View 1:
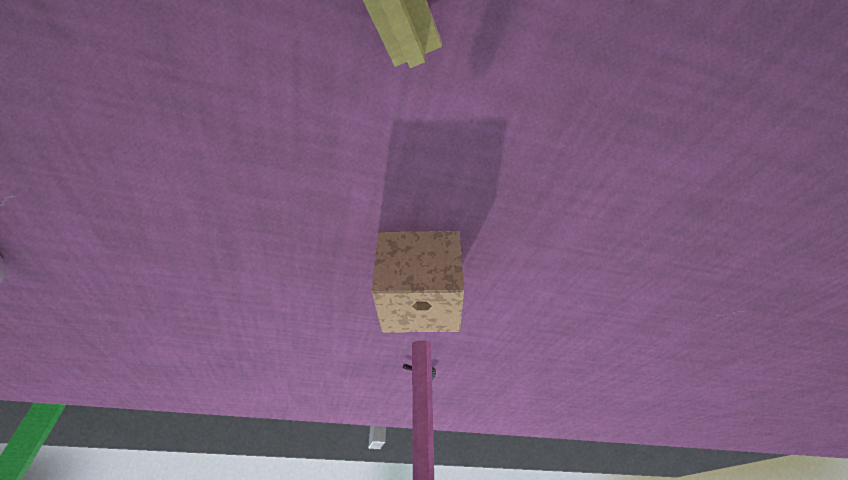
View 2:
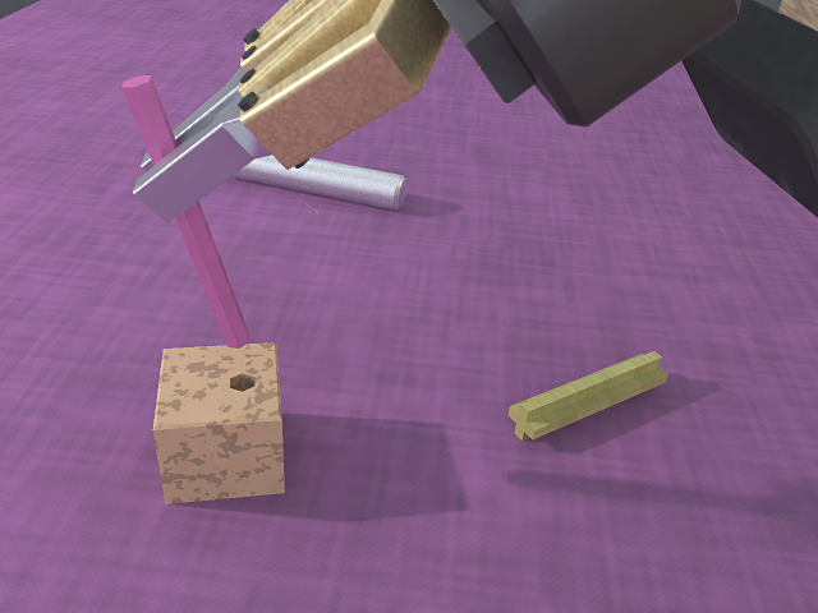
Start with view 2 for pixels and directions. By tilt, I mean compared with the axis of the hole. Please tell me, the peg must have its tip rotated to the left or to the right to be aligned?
To the left.
